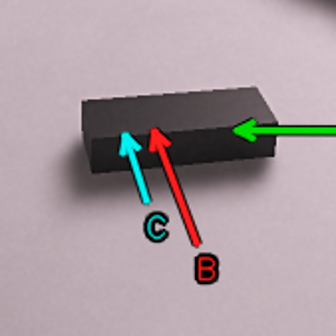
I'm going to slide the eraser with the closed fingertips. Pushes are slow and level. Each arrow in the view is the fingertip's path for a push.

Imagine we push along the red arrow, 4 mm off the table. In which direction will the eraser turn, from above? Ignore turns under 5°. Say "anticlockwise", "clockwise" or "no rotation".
clockwise
